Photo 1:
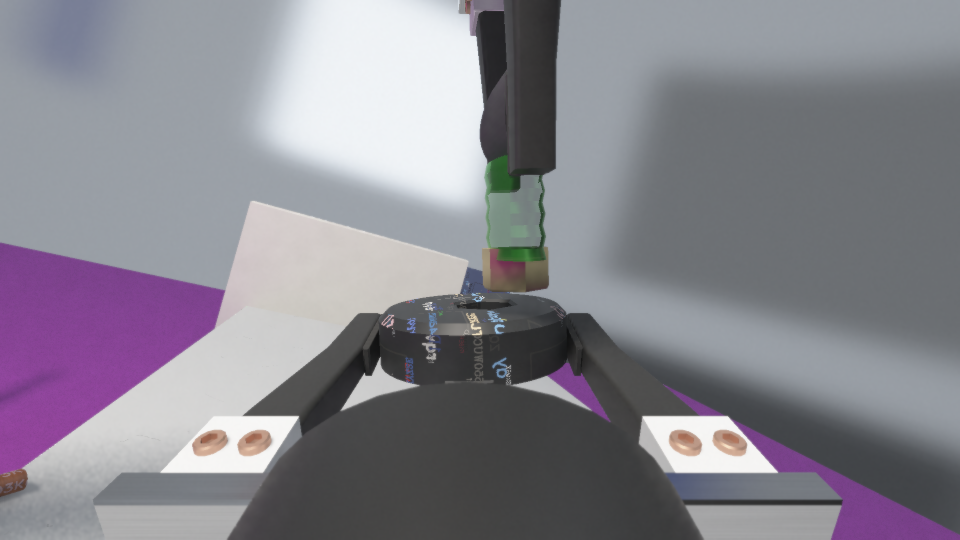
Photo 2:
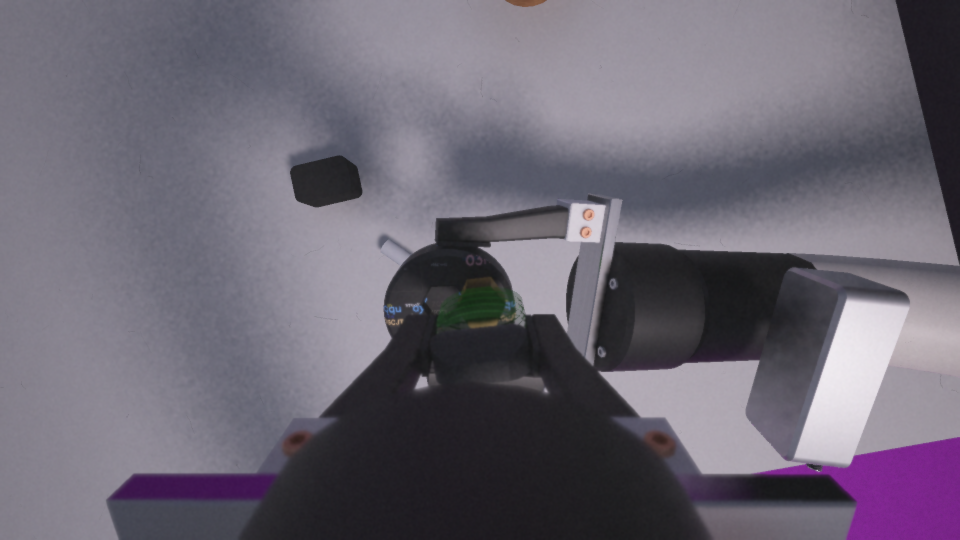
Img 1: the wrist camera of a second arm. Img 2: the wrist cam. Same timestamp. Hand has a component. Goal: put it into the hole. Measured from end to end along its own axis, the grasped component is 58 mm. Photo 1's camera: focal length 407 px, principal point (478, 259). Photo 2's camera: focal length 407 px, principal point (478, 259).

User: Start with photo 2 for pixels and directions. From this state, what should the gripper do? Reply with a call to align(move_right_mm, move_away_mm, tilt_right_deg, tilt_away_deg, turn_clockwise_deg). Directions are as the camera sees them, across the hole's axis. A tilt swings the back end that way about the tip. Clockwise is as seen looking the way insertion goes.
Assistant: align(-14.9, 9.4, 0, 0, 5)
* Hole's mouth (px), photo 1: (484, 303)
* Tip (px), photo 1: (515, 288)
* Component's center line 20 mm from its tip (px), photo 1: (513, 218)
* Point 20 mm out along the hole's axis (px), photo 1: (482, 242)
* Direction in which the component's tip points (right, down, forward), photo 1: [0.03, 1.00, 0.06]
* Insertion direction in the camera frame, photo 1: [0.03, 1.00, 0.06]
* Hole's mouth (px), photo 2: (444, 306)
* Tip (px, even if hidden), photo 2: (481, 296)
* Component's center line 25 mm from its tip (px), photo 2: (480, 322)
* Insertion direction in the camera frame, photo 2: [0.01, -0.28, 0.96]
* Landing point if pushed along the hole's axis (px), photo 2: (481, 290)
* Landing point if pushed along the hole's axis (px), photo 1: (515, 311)
